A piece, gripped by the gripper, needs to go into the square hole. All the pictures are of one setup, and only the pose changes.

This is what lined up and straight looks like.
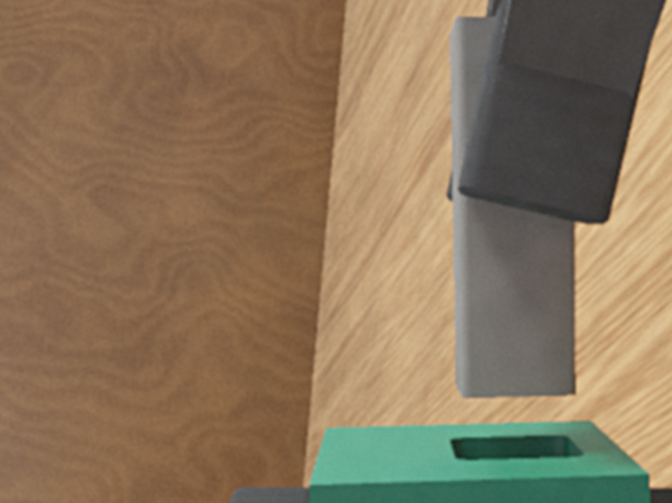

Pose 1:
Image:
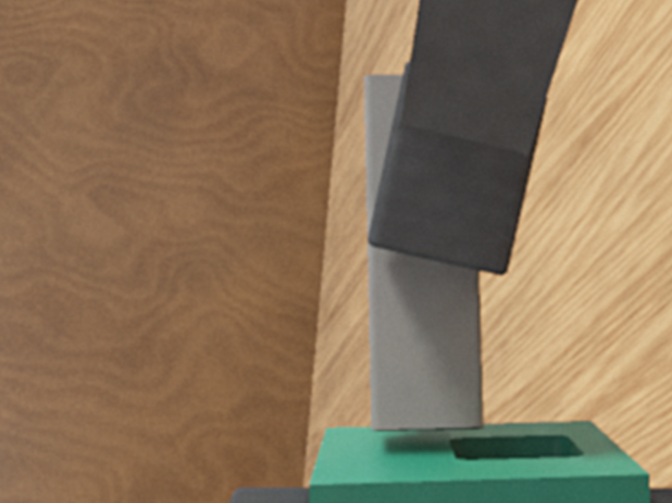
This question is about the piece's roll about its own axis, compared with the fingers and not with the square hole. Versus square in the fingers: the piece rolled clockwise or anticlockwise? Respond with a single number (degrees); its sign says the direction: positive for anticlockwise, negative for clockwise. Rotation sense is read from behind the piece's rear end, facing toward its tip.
-5

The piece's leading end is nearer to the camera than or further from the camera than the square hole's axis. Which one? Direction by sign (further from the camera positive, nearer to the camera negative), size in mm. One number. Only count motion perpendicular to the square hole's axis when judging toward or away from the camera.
2.1

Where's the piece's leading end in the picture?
[429, 429]

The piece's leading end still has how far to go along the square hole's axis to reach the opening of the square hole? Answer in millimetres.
1.8 mm

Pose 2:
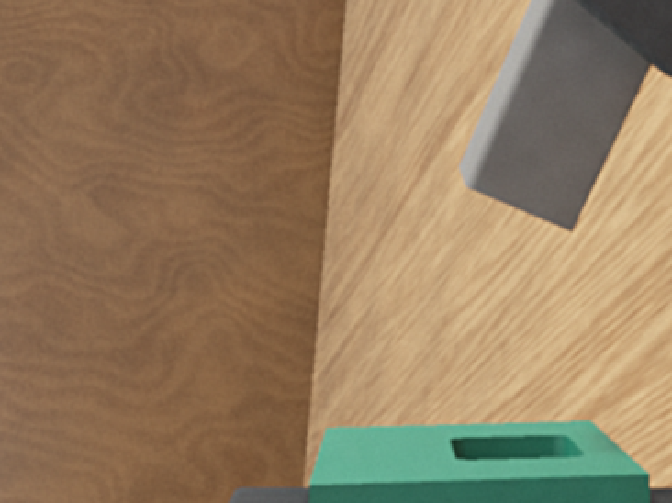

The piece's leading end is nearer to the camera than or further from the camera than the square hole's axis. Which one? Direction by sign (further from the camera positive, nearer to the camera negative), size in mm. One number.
-1.9

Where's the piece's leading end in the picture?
[514, 197]

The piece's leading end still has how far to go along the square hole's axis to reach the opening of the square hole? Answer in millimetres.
28.0 mm

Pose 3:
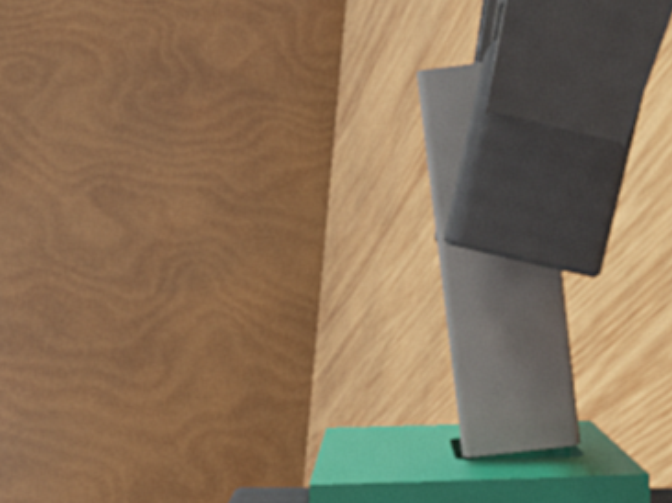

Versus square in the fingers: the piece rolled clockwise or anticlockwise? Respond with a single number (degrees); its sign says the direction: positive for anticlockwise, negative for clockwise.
-6

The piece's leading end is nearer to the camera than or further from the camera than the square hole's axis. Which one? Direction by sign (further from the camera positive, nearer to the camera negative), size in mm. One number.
-4.4

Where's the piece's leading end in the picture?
[521, 439]

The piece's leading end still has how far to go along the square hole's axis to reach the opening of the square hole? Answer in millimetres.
1.6 mm

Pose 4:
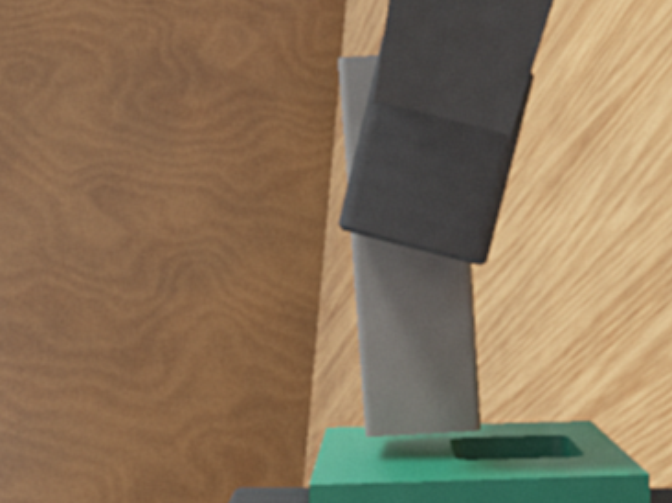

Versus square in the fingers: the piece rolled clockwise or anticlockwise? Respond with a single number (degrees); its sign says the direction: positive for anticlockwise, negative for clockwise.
0

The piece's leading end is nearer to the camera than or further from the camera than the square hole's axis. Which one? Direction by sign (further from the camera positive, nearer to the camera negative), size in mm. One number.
-0.9

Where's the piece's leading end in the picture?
[425, 424]

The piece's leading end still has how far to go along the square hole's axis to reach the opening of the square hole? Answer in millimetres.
2.9 mm

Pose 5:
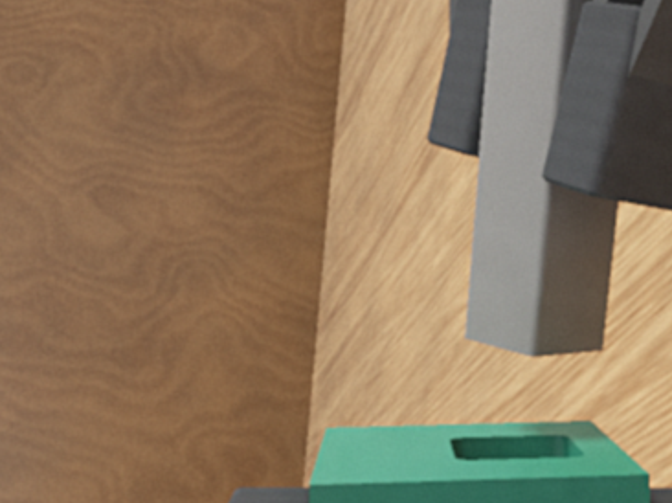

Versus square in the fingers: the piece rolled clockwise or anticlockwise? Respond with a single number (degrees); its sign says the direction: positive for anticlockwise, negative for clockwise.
8

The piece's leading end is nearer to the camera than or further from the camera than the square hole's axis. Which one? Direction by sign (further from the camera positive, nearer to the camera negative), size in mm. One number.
10.0

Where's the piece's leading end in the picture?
[533, 344]

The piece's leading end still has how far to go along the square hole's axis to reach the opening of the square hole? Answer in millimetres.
10.8 mm

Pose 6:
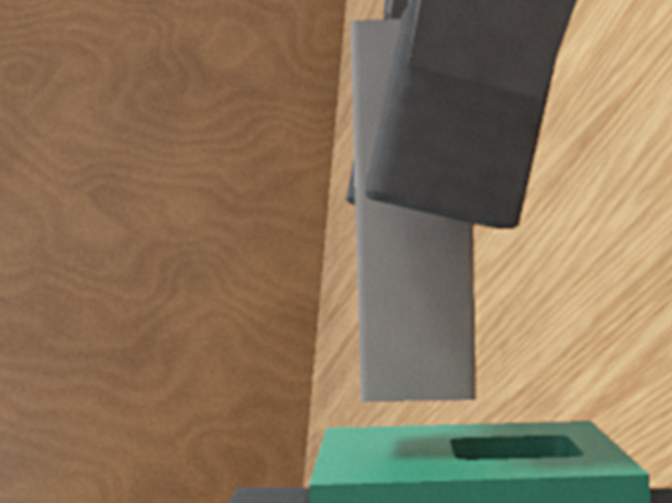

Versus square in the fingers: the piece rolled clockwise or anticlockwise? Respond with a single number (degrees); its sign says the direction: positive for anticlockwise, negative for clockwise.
-10

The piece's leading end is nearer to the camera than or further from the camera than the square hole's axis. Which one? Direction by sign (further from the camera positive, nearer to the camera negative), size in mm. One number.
-0.8

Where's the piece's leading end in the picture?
[420, 394]

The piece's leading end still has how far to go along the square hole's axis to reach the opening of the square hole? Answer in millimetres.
6.3 mm

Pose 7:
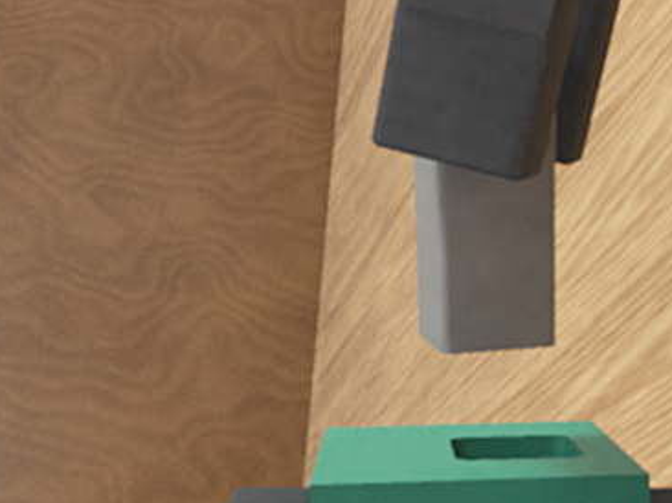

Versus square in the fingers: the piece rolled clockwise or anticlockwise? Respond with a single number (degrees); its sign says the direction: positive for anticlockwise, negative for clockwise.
29

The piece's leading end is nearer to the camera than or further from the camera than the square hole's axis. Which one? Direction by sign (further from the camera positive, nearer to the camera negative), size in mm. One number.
-3.2

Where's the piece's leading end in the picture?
[485, 339]

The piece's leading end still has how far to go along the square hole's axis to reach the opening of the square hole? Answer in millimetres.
12.6 mm
